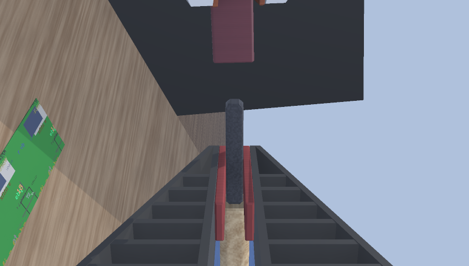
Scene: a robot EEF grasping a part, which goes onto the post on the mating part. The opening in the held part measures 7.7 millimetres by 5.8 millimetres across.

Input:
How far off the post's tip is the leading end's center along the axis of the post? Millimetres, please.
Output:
18.4 mm

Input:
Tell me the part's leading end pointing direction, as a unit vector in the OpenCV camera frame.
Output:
[0.03, 0.92, 0.39]

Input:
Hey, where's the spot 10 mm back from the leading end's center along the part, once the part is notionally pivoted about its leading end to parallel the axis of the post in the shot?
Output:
(233, 16)

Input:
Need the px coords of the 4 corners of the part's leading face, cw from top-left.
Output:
(215, 52), (253, 51), (254, 62), (213, 63)

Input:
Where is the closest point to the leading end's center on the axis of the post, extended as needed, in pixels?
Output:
(234, 40)

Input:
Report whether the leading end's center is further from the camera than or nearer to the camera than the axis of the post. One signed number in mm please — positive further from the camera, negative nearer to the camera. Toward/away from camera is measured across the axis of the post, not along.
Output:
-21.8

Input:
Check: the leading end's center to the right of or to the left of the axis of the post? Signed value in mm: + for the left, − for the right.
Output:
0.1

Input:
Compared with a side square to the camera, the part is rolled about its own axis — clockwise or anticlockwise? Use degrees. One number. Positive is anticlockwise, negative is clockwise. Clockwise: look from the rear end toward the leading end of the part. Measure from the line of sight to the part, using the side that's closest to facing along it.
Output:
-1

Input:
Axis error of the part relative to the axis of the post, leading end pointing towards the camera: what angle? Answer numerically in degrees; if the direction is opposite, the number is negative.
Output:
-2

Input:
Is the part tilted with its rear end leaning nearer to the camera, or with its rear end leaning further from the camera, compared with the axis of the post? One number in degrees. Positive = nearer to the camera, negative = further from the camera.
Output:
2

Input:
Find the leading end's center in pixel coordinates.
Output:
(233, 57)

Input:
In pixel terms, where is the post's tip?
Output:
(234, 101)

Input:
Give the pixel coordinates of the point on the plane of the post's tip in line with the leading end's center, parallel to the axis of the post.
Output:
(233, 126)
